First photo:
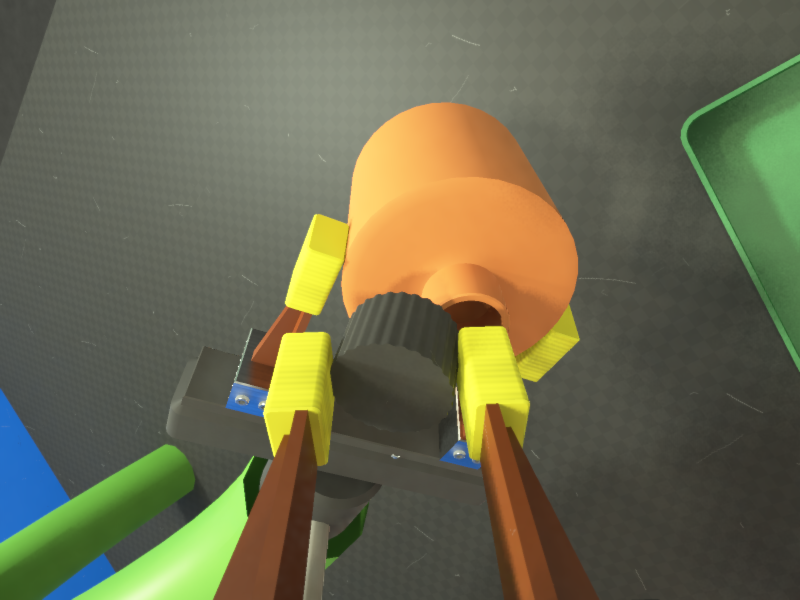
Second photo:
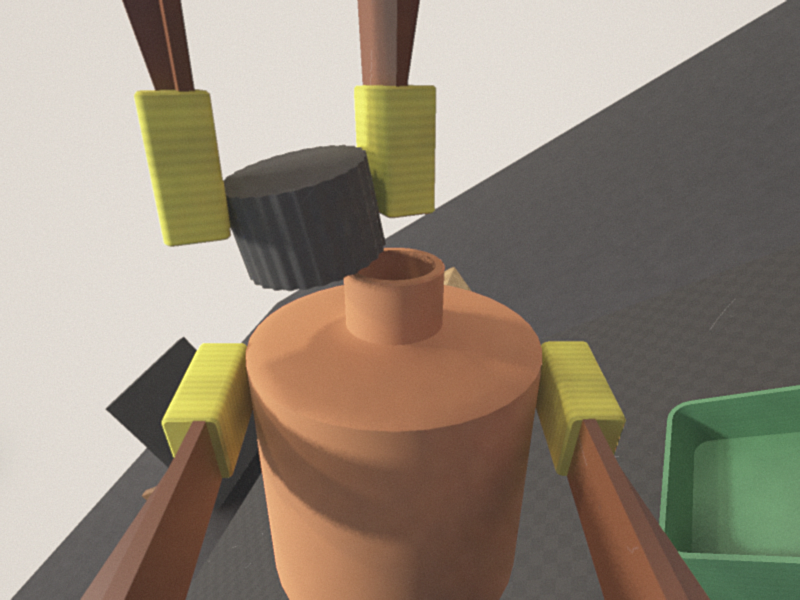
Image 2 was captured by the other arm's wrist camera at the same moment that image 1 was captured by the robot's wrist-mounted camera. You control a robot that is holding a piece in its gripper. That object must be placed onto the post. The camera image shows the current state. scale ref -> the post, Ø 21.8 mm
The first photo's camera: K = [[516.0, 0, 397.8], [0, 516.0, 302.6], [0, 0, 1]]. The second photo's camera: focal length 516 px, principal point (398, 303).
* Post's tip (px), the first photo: (467, 328)
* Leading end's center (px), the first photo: (404, 337)
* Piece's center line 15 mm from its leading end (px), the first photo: (392, 381)
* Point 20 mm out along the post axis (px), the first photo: (479, 386)
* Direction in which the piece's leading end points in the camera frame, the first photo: [0.18, -0.60, 0.78]
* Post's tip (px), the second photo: (394, 264)
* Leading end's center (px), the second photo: (317, 255)
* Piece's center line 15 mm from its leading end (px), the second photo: (296, 183)
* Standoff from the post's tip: 4 mm
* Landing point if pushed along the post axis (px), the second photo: (319, 274)
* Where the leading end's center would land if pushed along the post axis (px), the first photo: (403, 326)
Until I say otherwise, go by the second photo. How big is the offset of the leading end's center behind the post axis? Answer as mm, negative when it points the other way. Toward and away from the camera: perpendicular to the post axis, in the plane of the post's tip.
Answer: -4
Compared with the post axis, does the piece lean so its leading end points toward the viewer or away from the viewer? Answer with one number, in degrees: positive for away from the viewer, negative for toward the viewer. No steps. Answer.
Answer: 5
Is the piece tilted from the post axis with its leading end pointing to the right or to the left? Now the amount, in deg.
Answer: Right, 11 deg
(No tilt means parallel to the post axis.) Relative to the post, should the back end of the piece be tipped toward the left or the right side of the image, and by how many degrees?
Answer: Toward the right side, 11 degrees
